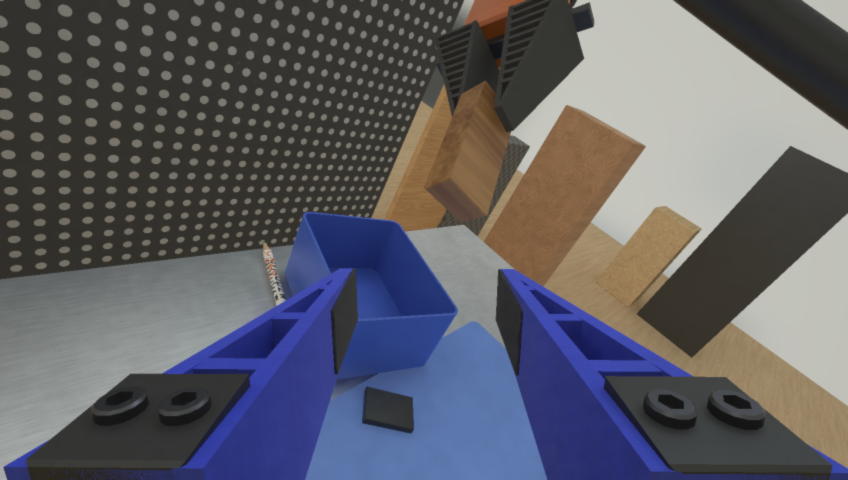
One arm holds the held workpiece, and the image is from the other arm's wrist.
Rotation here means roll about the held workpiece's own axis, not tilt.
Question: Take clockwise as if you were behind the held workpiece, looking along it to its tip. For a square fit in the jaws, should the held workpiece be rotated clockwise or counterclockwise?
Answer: Counterclockwise
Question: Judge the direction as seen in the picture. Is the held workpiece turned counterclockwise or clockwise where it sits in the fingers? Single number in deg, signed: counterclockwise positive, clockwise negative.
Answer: +12
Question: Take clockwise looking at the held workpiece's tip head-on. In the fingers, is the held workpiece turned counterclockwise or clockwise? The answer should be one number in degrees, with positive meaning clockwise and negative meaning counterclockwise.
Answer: -12
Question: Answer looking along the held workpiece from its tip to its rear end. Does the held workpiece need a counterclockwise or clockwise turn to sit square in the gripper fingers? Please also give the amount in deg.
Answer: Clockwise, 12 deg
